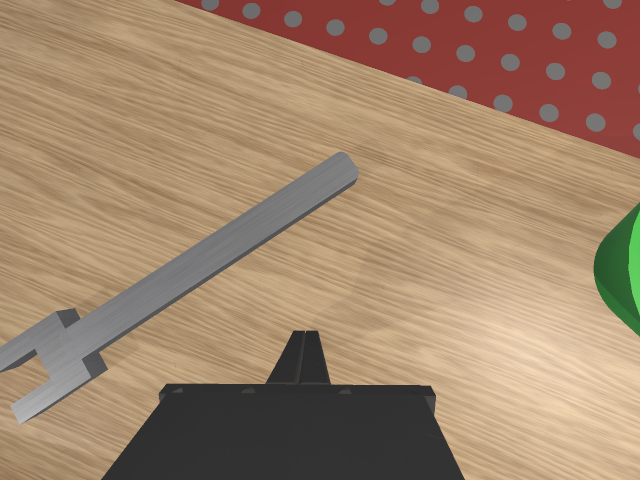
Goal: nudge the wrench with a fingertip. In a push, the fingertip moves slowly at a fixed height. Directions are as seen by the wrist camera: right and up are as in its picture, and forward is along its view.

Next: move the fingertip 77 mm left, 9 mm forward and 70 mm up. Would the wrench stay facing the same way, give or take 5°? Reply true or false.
false
